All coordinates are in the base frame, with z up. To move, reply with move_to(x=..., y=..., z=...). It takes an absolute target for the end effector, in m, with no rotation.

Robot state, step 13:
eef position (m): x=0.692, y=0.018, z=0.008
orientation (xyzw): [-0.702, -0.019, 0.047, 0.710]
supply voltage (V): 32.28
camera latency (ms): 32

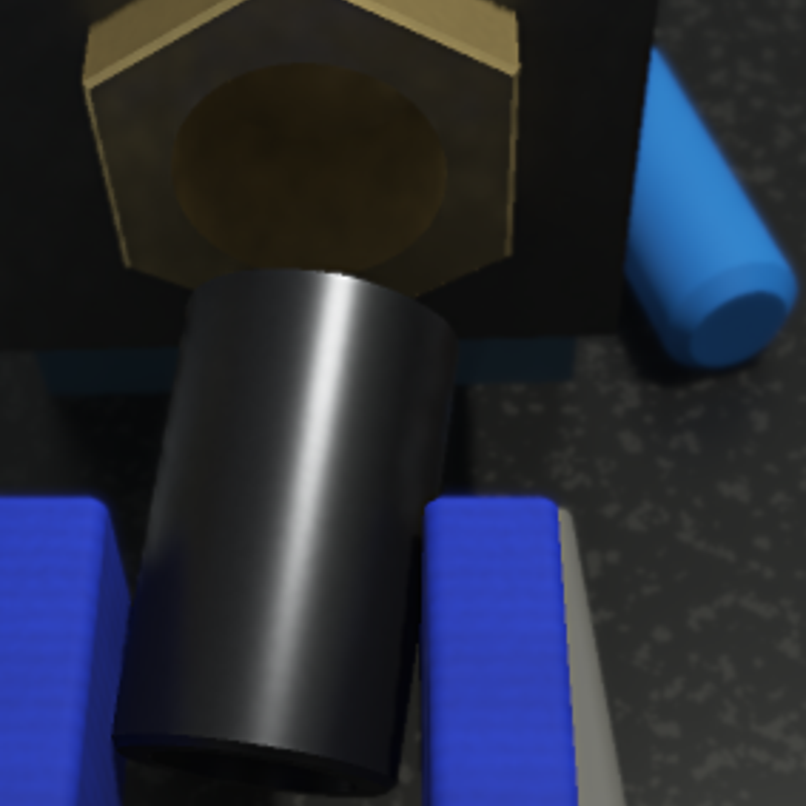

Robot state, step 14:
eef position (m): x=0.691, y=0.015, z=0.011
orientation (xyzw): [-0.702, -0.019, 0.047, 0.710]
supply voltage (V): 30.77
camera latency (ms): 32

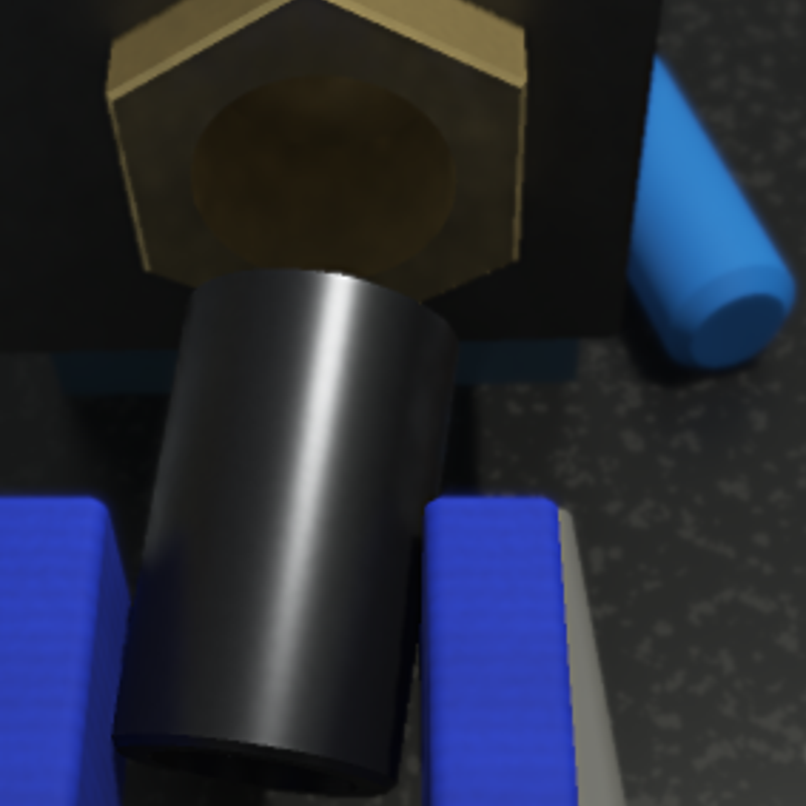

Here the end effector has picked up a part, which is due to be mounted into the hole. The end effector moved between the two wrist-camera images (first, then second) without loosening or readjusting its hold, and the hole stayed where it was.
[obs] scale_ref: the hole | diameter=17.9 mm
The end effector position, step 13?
x=0.692, y=0.018, z=0.008

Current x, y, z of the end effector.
x=0.691, y=0.015, z=0.011
